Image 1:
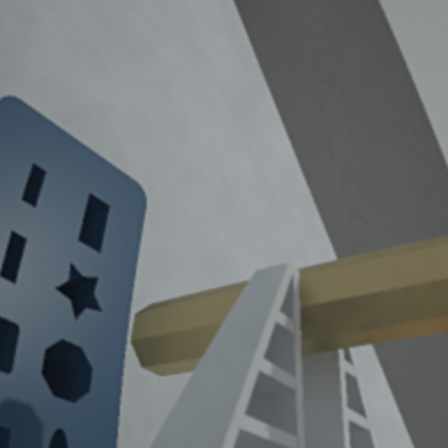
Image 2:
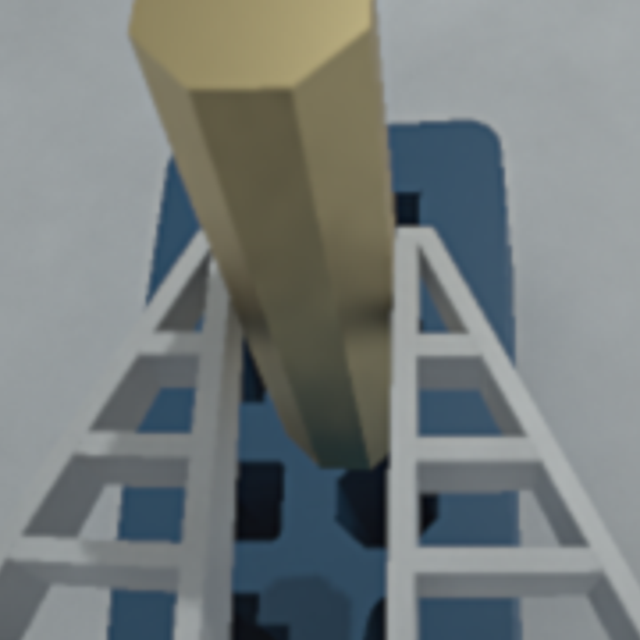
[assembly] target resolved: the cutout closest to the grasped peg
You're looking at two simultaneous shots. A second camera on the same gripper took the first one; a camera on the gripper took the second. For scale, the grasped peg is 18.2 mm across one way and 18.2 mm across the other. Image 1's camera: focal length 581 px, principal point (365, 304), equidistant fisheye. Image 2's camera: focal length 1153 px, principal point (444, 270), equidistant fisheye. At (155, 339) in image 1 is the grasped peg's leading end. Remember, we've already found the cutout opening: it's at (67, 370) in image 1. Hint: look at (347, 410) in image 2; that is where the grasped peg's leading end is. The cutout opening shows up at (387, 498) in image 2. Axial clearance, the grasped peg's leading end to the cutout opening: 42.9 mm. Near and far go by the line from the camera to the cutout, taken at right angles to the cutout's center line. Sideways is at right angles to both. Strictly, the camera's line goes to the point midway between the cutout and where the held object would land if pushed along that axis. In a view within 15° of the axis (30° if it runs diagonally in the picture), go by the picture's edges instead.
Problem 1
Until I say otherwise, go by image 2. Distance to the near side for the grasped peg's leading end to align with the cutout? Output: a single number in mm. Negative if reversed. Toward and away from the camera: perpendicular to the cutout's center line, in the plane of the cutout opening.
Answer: 0
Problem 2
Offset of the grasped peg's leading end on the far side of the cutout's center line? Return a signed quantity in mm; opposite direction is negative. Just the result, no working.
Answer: 0
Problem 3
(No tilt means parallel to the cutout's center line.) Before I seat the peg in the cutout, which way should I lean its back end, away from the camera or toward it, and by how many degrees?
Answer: Away from the camera, by 6 degrees.
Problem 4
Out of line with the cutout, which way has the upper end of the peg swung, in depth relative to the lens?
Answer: Toward the lens
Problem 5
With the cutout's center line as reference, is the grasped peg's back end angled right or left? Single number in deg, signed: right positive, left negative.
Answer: 3
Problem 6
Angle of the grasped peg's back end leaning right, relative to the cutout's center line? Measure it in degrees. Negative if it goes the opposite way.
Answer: 3
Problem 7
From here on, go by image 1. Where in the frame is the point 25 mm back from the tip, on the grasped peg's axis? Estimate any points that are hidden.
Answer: (230, 325)
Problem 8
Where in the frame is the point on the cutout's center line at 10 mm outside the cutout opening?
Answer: (85, 364)
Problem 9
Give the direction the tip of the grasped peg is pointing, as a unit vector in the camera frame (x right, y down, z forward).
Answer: [-0.92, 0.17, 0.36]
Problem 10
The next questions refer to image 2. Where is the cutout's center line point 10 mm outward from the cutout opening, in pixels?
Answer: (379, 480)
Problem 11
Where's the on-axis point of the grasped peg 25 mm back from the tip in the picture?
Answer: (332, 348)
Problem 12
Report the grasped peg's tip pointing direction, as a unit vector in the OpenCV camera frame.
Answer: [0.00, 0.43, 0.90]
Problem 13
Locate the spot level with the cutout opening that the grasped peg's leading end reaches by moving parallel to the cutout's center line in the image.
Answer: (387, 500)
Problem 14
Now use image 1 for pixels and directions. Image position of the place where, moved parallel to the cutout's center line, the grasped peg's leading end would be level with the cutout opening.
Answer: (67, 372)
